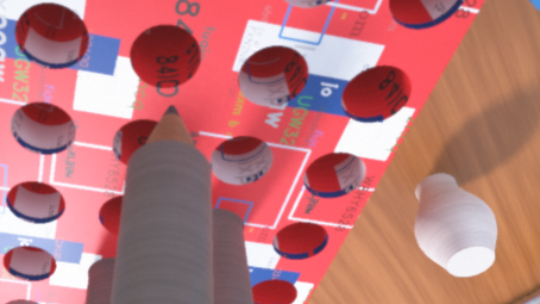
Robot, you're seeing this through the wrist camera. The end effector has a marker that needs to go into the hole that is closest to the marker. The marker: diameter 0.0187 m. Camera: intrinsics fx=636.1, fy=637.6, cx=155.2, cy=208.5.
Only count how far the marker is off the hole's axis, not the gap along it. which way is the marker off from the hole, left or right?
right
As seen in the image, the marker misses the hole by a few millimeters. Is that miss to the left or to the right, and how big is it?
To the right, 1.3 mm
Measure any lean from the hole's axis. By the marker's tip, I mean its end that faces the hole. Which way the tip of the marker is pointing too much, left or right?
It points too much to the right.
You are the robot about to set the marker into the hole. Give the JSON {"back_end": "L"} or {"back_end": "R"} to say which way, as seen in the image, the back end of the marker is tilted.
{"back_end": "L"}
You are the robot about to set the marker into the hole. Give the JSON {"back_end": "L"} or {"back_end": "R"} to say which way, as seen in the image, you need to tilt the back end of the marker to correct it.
{"back_end": "R"}
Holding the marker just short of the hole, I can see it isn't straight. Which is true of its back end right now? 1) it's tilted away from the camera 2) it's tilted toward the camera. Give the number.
1
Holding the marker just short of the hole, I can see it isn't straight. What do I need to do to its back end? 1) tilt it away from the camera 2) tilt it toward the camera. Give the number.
2
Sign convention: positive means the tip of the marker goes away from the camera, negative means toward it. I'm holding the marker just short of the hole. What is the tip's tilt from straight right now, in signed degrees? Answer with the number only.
-3
